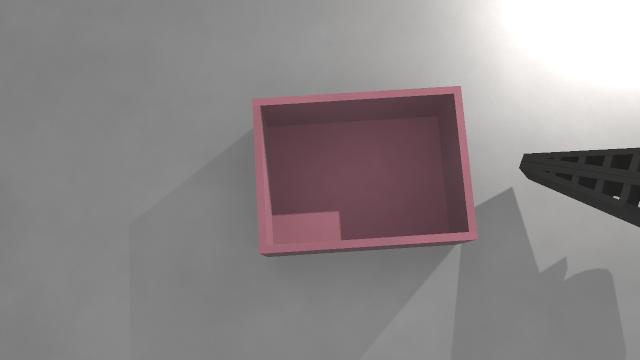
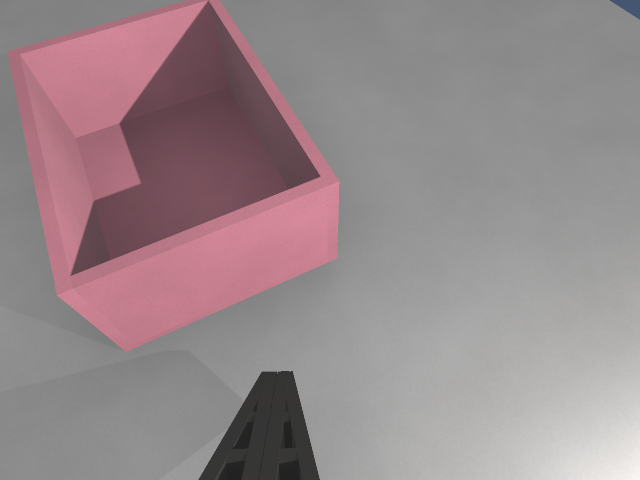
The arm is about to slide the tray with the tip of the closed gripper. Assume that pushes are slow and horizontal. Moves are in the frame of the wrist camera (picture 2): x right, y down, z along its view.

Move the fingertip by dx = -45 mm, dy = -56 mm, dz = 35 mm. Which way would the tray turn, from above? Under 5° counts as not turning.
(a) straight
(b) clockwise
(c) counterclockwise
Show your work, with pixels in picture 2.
The push goes from (278, 396) to (163, 209).
In picture 2, it goes mostly up.
The center of mass is at (178, 165). Projected to the push's height, it's at (180, 169).
The push's line passes left of the center of mass.
Pushing up, left of the center of mass, turns it clockwise.
Answer: b
